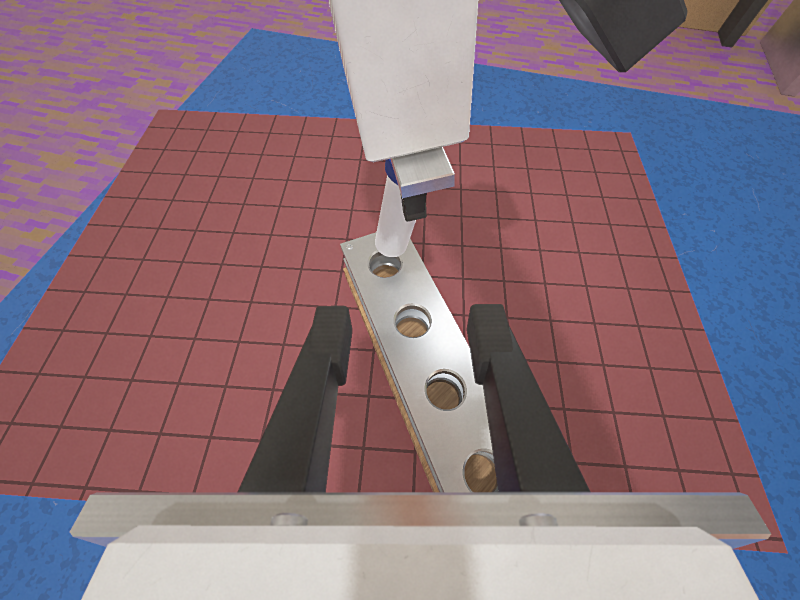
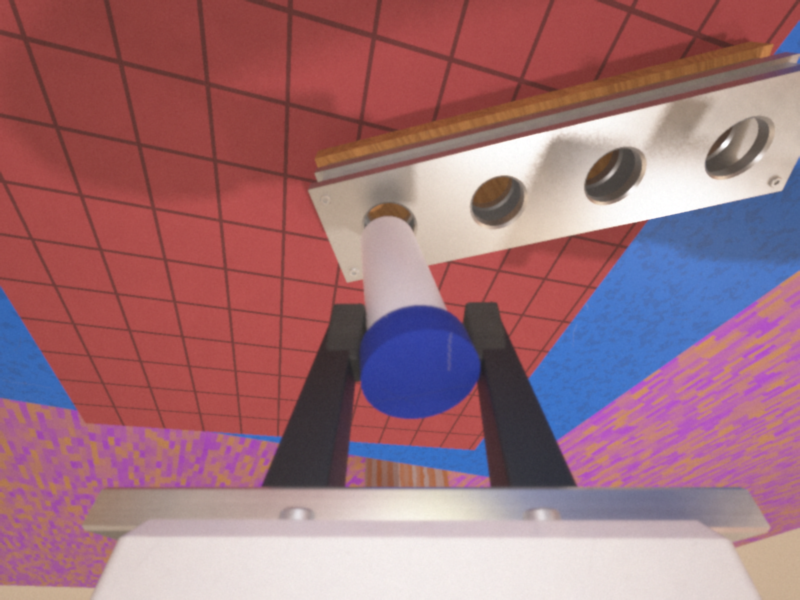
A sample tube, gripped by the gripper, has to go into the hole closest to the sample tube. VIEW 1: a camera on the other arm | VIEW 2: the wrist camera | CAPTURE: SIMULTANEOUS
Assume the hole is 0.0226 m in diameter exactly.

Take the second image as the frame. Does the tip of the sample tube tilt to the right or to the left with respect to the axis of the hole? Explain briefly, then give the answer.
Tip at (387,241)
50 mm back along its center line: (405,312)
If it were straight, that would be at (390,334)
The difference has a component of 15.7 px to the right
At about 3.61 px/mm, that's 15.7 / 3.61 = 4.3 mm
Its back end leans asin(4.3 / 50) = 5° that way, so its tip points to the left
=> left

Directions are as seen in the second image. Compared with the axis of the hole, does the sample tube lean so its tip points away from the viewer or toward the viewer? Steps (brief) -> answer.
If it were straight, the sample tube would be seen about 31° from end-on
It's seen about 23° from end-on
Its back end leans 31 - 23 = 8° toward the viewer, so its tip points away from the viewer
=> away

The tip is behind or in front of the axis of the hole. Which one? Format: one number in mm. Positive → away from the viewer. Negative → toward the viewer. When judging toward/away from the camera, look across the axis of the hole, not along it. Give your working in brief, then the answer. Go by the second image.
The second image: tip at (387,241), hole at (389,228)
The first image: tip at (390,244), hole at (385,262)
Let g be the gap along the axis, d the offset away from the second image's camera, and s the offset to the right in the second image
s ≈ -1.0 mm
In the second image it looks 5.2 mm out along the axis: 0.48 g + 0.88 d + 0.01 s = 5.2
In the first image it looks 12.0 mm out along the axis: 0.57 g - 0.1 d - 0.82 s = 12.0
Solving: g = 18.8 mm, d = -4.4 mm
=> -4.4

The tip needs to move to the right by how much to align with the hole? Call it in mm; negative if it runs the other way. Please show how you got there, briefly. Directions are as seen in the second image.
Tip at (387,241), hole at (389,228)
Gap along the axis ≈ 19.0 mm
Pushed straight in, it lands at (386,218)
Its miss has a component of 2.4 px to the left
Scale that way ≈ 2.29 px/mm
Offset = 2.4 / 2.29 = 1.0 mm
=> 1.0
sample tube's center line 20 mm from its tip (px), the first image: (395,225)
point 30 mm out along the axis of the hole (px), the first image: (383,235)
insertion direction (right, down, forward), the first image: [-0.01, 0.48, 0.88]
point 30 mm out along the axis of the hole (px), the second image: (391,267)
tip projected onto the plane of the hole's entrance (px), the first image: (391,260)
